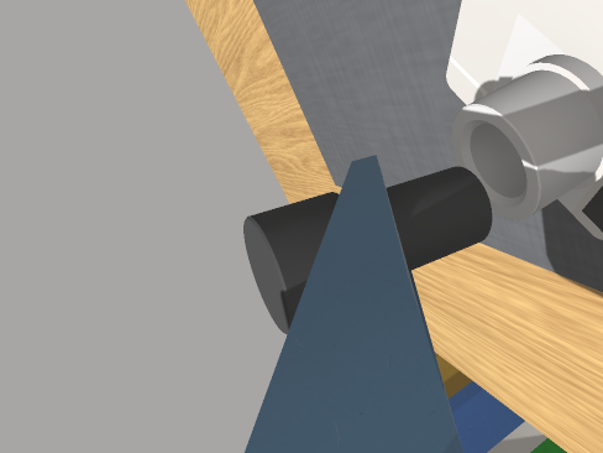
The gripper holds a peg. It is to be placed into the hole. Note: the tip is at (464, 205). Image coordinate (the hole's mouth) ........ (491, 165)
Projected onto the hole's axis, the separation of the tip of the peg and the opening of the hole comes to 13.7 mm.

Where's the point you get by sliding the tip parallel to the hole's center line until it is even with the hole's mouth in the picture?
(503, 181)

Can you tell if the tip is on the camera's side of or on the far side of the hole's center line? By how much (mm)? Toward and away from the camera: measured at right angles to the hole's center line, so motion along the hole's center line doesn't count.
camera's side, 0.8 mm

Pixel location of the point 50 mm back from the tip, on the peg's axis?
(286, 269)

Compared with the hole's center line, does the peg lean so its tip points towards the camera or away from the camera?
away

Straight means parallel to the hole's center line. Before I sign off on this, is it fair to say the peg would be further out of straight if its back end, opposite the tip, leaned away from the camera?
No

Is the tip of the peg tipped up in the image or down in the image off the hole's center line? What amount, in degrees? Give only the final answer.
down, 10 degrees

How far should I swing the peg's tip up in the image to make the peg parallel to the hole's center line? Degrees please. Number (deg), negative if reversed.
10

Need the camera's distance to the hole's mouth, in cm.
13.5 cm

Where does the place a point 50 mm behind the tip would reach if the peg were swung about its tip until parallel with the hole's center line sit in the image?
(297, 306)

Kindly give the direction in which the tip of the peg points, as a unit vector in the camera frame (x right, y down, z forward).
[0.85, -0.30, 0.44]
